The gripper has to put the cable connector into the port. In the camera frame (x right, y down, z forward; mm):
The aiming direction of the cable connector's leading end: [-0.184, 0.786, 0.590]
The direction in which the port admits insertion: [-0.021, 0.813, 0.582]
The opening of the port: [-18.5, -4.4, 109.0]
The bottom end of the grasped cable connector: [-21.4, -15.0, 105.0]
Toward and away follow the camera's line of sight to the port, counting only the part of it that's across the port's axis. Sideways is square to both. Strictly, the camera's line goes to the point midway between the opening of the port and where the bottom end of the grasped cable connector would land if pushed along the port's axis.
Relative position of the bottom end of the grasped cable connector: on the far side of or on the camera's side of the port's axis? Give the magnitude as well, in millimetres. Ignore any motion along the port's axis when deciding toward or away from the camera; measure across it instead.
3.4 mm to the far side
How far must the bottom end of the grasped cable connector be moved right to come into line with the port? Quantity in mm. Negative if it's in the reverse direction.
2.5
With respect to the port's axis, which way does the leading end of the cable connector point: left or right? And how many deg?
9 deg left
